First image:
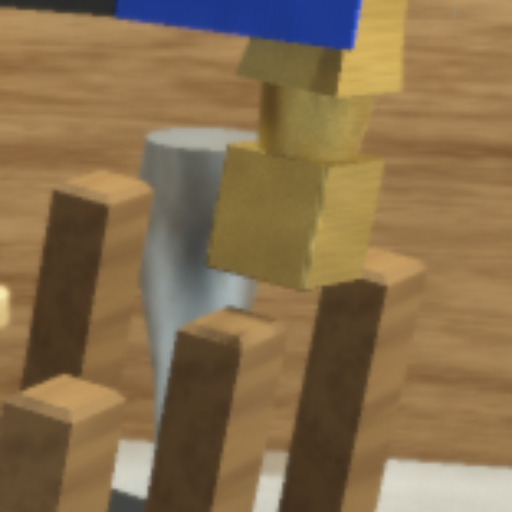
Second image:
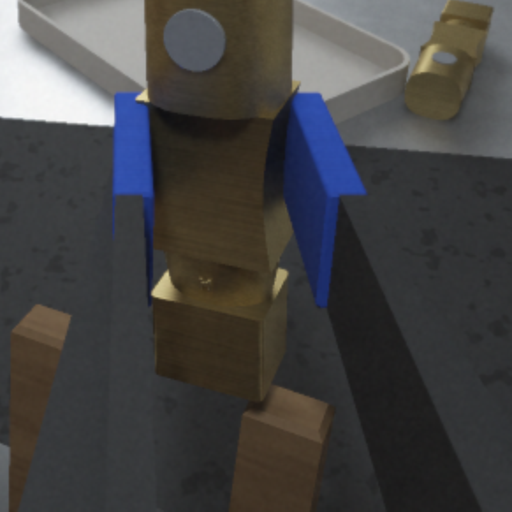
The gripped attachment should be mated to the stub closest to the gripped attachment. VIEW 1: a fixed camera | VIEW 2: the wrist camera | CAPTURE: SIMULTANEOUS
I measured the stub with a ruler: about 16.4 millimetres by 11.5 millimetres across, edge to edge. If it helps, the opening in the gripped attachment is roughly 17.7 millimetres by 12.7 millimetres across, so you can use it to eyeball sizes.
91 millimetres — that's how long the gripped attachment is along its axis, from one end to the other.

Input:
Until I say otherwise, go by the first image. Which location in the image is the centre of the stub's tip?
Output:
(234, 321)
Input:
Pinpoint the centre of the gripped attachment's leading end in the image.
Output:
(283, 273)
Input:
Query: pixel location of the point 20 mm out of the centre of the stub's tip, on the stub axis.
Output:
(257, 197)
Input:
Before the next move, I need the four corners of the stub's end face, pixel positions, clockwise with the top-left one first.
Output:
(190, 321), (229, 305), (278, 320), (239, 336)
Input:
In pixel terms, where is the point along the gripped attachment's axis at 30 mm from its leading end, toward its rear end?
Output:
(319, 85)
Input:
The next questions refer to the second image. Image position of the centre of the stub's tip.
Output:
(290, 405)
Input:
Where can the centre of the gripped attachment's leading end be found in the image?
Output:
(221, 361)
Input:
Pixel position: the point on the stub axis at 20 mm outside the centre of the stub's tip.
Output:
(303, 325)
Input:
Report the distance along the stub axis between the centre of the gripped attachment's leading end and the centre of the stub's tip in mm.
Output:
4.9 mm
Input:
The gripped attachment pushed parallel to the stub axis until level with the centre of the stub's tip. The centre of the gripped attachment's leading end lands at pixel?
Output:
(218, 380)
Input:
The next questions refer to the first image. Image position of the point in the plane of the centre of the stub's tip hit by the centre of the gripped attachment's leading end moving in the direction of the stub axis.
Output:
(277, 302)
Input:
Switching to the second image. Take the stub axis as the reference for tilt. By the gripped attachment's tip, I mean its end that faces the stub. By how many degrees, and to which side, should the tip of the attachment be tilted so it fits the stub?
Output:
6° to the left
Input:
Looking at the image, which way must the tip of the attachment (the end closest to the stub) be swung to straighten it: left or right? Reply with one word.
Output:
left
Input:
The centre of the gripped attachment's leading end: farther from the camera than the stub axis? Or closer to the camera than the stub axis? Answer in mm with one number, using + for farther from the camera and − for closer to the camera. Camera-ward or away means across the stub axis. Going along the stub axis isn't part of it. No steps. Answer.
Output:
3.1
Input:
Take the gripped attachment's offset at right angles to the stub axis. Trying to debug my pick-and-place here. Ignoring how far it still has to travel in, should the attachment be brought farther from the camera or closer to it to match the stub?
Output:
Closer
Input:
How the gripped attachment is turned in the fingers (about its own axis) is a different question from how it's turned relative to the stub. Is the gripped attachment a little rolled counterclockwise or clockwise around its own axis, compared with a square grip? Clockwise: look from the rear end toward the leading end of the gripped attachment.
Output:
Clockwise
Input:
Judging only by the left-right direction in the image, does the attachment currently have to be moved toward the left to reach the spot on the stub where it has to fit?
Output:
No
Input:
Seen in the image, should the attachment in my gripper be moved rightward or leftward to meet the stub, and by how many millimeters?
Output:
Rightward, 15.1 mm
